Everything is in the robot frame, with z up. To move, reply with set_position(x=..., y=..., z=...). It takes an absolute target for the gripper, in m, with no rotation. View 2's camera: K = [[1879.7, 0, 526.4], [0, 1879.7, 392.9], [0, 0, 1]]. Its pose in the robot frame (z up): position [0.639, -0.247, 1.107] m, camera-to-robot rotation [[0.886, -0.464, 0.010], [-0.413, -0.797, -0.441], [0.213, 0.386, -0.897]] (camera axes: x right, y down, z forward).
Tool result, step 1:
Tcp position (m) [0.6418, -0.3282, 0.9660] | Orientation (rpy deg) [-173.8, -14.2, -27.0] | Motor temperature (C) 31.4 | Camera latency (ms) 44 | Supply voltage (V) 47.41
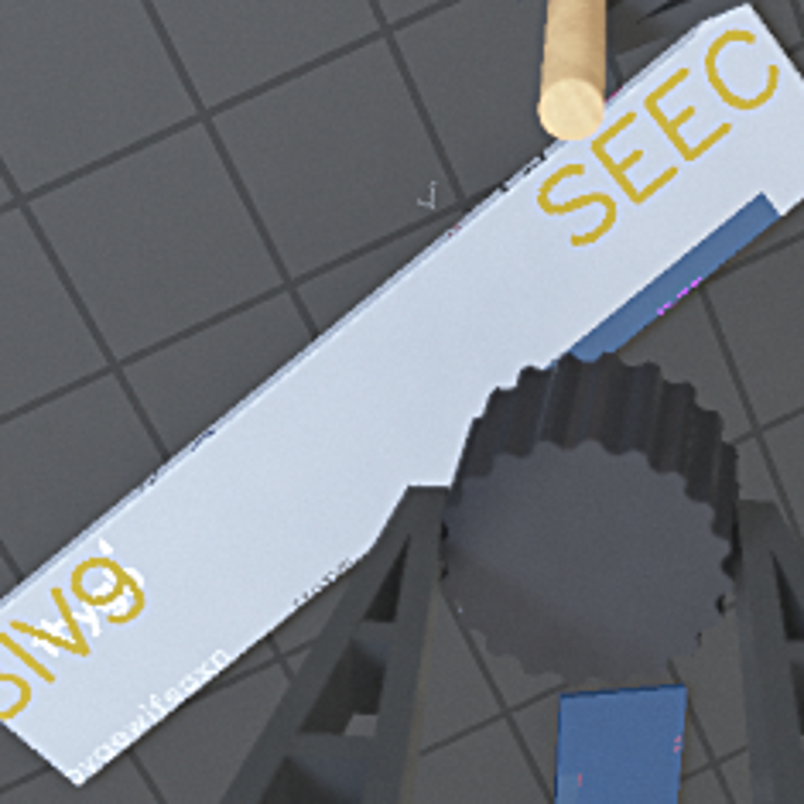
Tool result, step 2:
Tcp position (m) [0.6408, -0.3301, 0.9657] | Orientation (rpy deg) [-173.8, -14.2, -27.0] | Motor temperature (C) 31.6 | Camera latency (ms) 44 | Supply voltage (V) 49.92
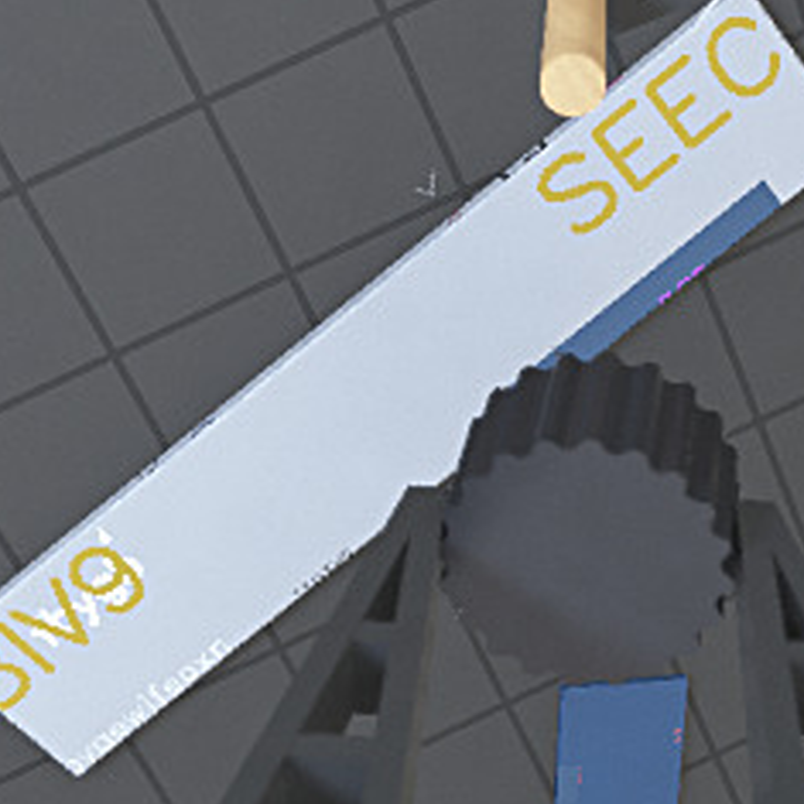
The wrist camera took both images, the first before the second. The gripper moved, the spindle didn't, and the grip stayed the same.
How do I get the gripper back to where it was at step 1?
set_position(x=0.6418, y=-0.3282, z=0.9660)

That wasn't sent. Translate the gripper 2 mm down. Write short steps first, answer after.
Now at [0.6408, -0.3301, 0.9657]
Move by [0.0000, 0.0000, -0.0020]
x: 0.6408 + 0.0000 = 0.6408
y: -0.3301 + 0.0000 = -0.3301
z: 0.9657 - 0.0020 = 0.9637
Final answer: set_position(x=0.6408, y=-0.3301, z=0.9637)
